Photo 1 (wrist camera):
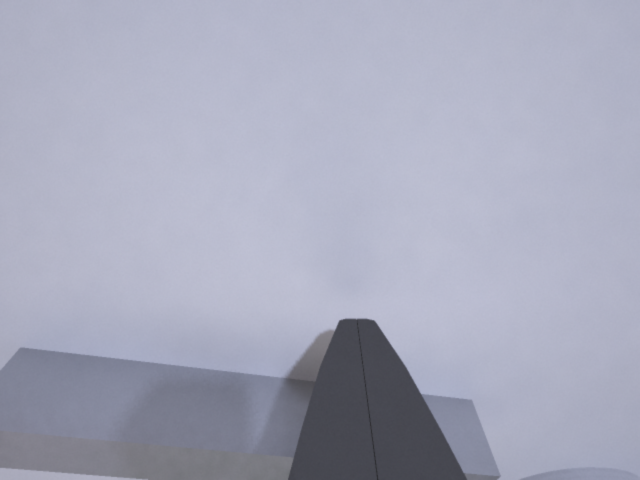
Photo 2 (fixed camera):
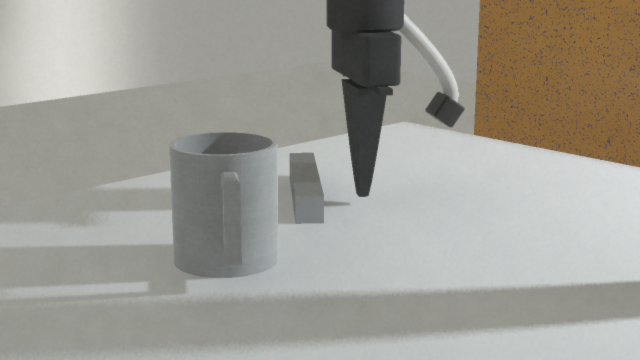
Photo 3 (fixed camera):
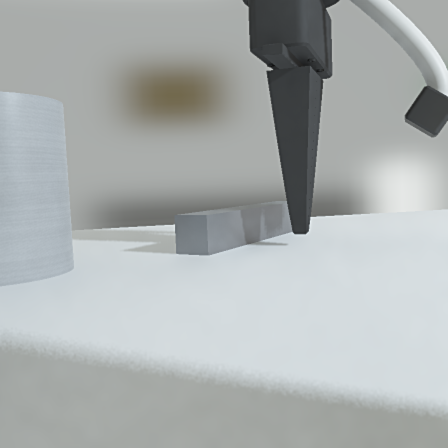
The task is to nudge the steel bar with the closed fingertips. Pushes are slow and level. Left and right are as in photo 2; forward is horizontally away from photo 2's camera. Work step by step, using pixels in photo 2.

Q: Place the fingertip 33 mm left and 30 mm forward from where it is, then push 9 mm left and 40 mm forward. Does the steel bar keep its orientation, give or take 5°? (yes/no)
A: Center of mass: (305, 185)
Path: (326, 187) to (317, 177)
Looking along the push, its line passes 22 mm right of the center of mass.
The fingertip meets that side 81° from head-on, so it slides along it, and the force ends up near the center of mass.
Answer: yes
